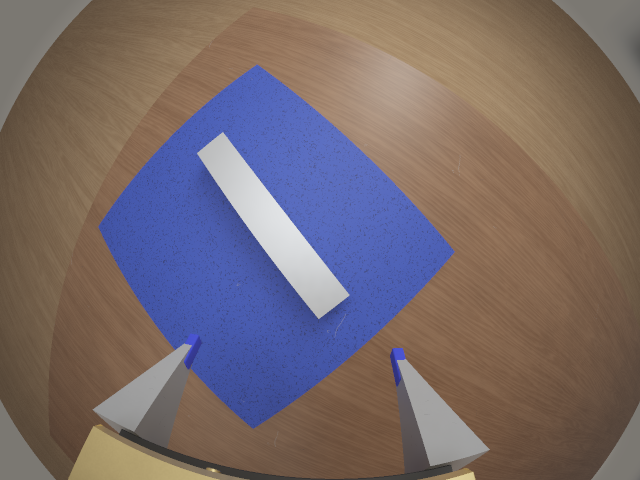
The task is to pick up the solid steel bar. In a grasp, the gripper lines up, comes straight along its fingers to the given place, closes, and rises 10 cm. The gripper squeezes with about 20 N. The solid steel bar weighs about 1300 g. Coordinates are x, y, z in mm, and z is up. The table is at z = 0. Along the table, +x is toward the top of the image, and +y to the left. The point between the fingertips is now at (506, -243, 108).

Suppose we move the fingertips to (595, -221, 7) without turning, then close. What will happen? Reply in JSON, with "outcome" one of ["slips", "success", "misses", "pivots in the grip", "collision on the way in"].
{"outcome": "slips"}

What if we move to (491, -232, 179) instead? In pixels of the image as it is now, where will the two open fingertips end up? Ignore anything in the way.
(111, 412) and (405, 461)

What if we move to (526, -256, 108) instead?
(218, 309) and (414, 318)
